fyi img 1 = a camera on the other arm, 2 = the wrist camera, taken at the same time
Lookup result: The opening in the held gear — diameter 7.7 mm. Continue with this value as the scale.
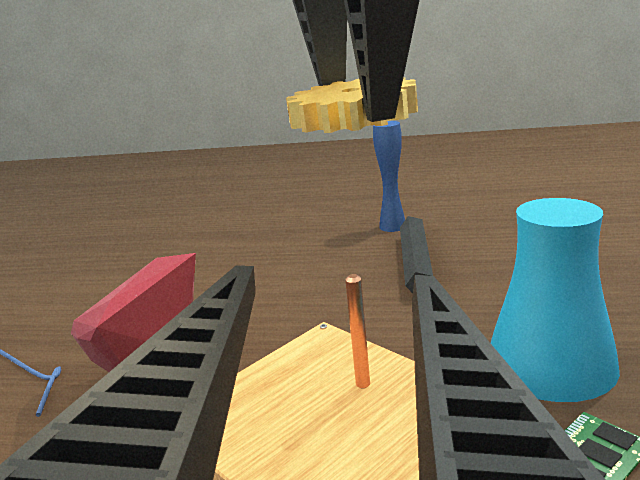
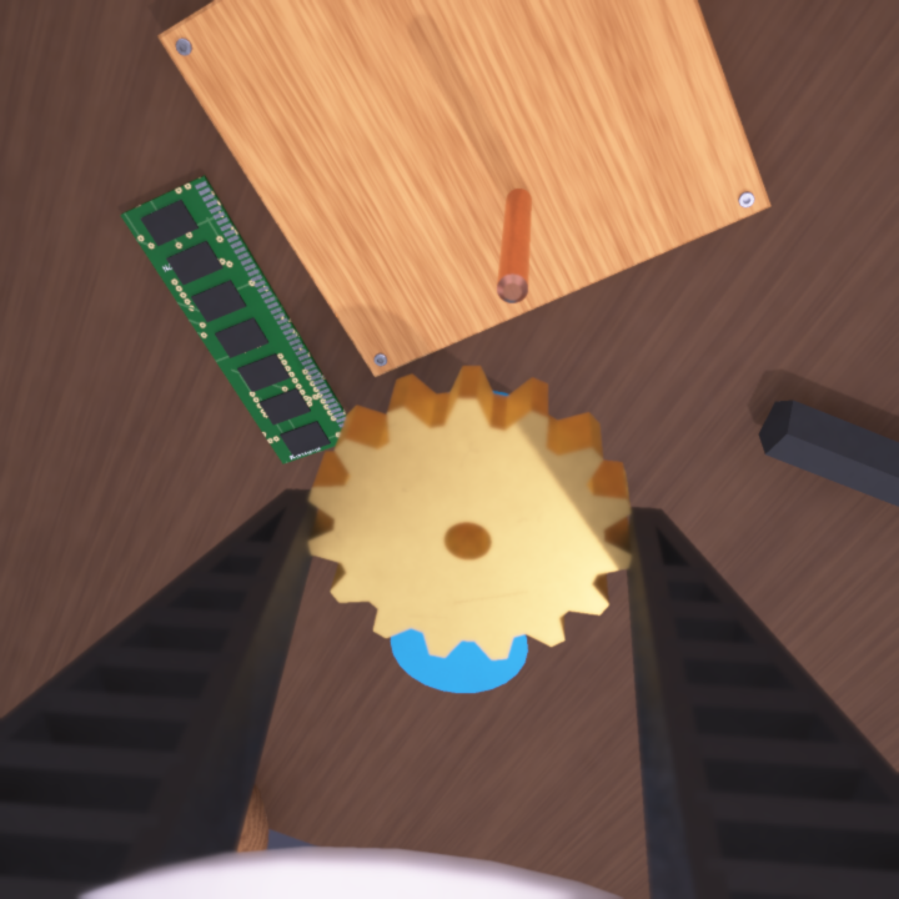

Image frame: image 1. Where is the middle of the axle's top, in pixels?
(353, 276)

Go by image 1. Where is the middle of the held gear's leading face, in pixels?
(353, 115)

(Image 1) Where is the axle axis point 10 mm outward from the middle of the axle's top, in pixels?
(351, 256)

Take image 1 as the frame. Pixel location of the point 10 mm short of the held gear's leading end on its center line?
(350, 91)

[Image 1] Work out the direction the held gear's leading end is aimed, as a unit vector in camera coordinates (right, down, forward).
[0.14, 0.91, 0.39]

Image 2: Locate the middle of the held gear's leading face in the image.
(472, 503)

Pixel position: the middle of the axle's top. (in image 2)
(512, 291)

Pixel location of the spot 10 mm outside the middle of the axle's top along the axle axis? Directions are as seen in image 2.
(510, 311)

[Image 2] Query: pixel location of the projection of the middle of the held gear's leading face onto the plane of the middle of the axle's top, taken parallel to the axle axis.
(492, 311)

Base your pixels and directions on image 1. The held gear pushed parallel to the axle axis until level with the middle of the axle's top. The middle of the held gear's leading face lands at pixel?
(366, 277)

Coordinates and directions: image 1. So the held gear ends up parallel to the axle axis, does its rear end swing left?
No

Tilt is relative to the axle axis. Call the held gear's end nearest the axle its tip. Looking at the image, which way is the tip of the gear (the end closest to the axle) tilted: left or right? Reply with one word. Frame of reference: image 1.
right

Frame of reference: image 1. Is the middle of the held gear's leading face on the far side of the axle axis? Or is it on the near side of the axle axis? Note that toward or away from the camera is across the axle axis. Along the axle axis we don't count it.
Near side

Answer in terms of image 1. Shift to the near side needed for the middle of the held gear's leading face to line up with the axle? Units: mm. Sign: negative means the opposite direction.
-2.6

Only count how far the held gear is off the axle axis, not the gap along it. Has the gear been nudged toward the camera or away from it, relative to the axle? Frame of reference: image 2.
Away from it
